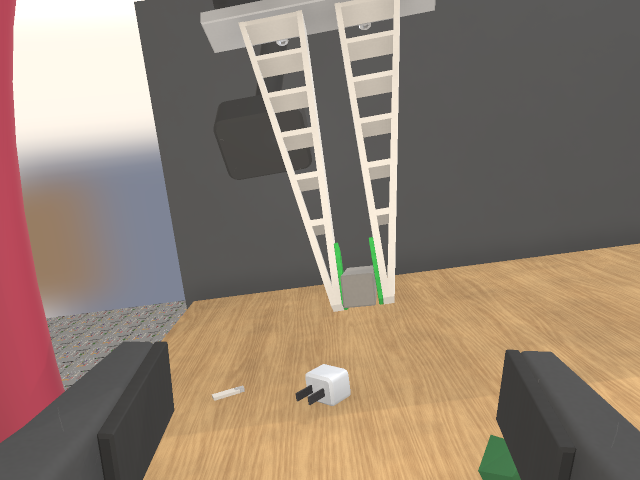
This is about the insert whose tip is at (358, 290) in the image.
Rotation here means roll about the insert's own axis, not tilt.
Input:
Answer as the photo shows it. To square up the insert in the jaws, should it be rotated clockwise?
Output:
no
